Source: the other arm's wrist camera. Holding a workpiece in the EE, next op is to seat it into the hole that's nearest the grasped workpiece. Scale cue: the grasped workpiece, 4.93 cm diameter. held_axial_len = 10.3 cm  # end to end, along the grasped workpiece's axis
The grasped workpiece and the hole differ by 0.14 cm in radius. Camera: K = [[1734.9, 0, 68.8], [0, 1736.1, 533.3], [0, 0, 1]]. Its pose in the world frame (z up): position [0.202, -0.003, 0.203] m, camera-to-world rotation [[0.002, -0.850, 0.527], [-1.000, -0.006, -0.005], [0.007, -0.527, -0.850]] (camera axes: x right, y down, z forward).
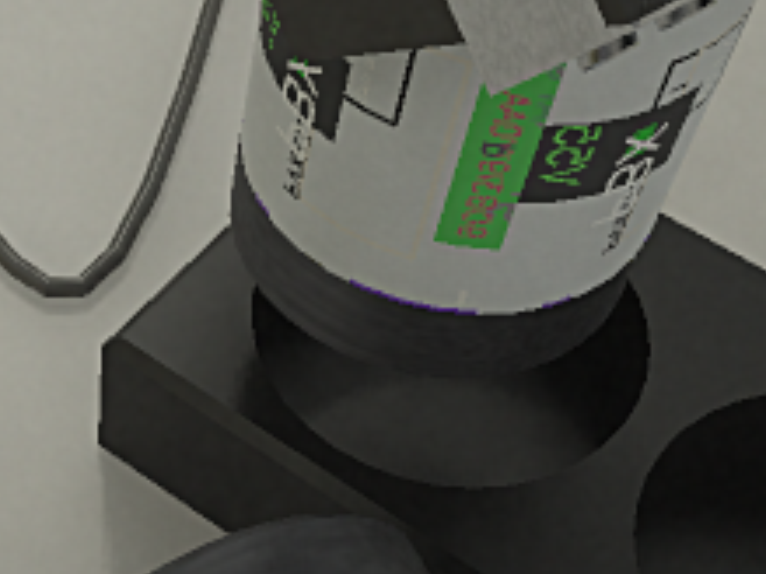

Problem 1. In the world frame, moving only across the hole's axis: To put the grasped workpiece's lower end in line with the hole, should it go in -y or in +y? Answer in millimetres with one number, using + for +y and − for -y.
-5.8

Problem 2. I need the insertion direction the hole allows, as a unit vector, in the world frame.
[0.00, 0.00, -1.00]

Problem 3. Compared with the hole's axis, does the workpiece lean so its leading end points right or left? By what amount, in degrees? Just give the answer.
Left, 1°

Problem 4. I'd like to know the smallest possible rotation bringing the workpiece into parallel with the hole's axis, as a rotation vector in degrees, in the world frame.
[-2, -1, 0]

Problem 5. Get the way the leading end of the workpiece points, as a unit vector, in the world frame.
[-0.02, 0.03, -1.00]

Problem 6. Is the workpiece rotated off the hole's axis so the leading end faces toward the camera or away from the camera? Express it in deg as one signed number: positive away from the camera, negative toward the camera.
-2
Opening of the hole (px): [449, 322]
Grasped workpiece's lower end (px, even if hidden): [425, 232]
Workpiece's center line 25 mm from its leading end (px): [472, 78]
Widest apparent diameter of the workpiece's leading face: 368 px
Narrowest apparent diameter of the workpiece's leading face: 264 px
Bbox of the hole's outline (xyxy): [251, 175, 648, 487]
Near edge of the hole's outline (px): [406, 478]
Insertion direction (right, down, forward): [-0.01, 0.53, 0.85]
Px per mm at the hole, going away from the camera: 5.9
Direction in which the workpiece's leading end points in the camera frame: [-0.04, 0.54, 0.84]
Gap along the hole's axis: 15.6 mm
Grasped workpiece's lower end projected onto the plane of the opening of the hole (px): [404, 312]
